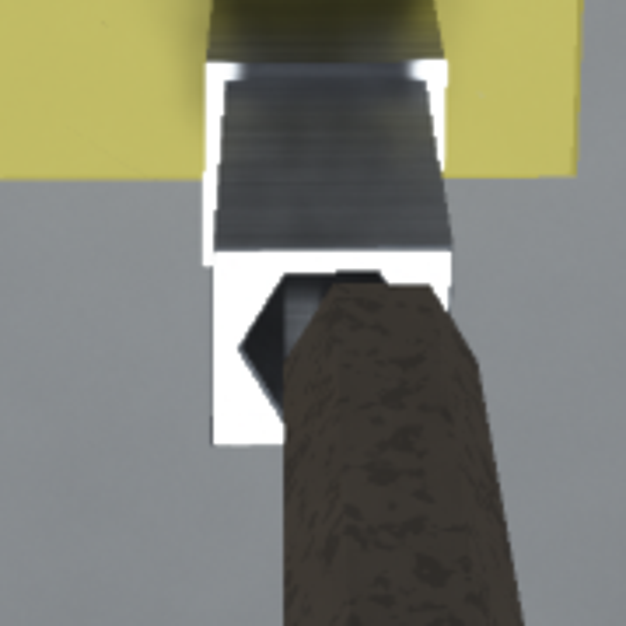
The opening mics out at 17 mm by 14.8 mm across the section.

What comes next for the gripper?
Shift the grasped insert 4 mm left and 10 mm to the far side. Then push it straight in.
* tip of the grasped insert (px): (380,362)
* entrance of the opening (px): (331,347)
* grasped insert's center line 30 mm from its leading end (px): (400,582)
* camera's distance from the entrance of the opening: 21.5 cm
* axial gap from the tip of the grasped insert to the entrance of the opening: 21 mm
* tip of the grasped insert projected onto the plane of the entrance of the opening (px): (371,242)
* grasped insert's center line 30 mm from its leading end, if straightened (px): (398,590)
